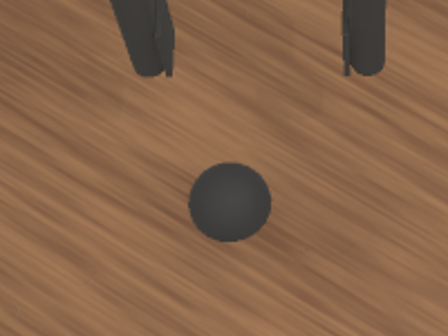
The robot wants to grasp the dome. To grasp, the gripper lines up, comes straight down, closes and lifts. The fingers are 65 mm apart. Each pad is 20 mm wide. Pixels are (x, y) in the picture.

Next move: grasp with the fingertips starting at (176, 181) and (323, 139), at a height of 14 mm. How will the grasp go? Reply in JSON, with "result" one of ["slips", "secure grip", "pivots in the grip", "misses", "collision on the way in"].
{"result": "slips"}
